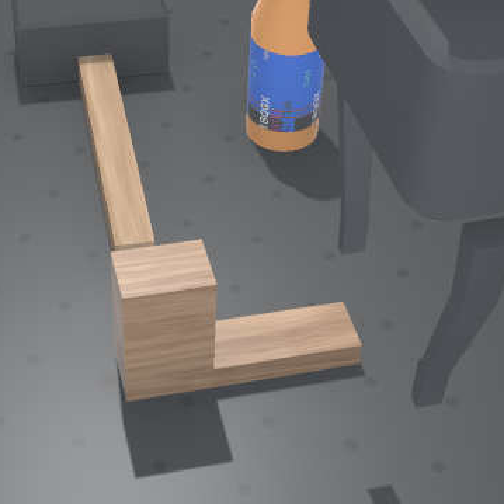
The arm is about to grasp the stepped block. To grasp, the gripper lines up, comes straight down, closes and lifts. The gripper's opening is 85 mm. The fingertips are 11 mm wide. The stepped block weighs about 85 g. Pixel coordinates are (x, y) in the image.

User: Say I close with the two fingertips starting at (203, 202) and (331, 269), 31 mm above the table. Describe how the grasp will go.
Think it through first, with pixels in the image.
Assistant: Way in: clear.
Between the pads: nothing. They close 56 mm to the side of it.
Answer: The fingers miss it, and close on air.
